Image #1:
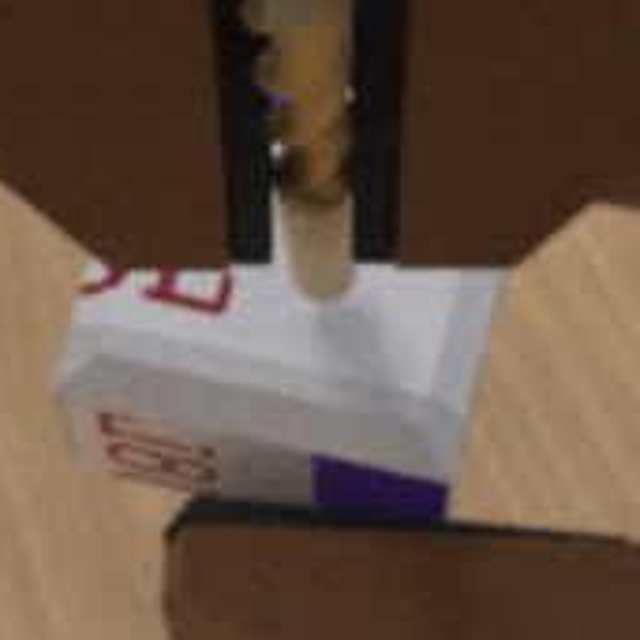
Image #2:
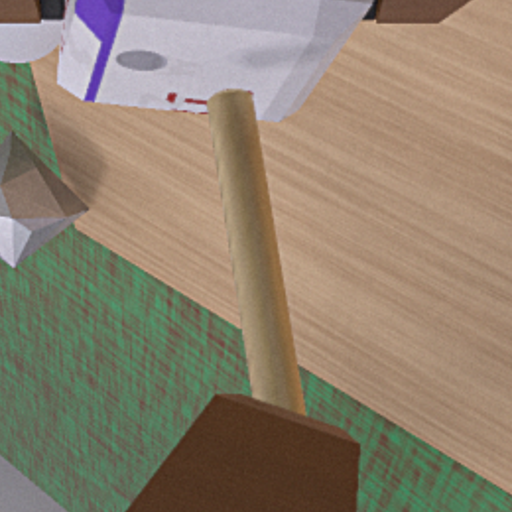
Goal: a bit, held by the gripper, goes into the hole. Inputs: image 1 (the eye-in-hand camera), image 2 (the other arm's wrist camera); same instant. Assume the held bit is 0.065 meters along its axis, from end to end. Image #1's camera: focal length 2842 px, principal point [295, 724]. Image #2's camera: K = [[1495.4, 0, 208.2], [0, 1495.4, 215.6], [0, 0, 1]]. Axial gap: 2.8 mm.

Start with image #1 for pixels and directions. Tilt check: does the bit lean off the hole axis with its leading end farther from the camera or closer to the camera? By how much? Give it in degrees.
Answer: Farther, 11°

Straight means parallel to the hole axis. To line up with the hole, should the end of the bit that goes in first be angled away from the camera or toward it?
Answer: toward

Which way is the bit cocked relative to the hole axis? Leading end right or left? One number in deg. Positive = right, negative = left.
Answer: 1

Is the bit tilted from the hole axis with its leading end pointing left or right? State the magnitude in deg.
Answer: Right, 1°

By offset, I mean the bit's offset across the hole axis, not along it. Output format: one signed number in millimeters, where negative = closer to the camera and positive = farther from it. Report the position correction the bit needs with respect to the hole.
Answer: 7.6
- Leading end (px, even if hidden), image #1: [324, 270]
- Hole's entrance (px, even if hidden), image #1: [333, 168]
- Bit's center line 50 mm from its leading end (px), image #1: [302, 76]
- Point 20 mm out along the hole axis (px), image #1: [334, 26]
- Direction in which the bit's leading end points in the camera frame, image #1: [0.03, 0.00, 1.00]
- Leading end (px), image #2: [228, 95]
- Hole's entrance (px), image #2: [141, 60]
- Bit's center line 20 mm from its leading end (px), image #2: [265, 323]
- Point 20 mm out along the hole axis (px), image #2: [127, 286]
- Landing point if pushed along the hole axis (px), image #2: [230, 65]
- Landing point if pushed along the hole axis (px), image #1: [324, 286]
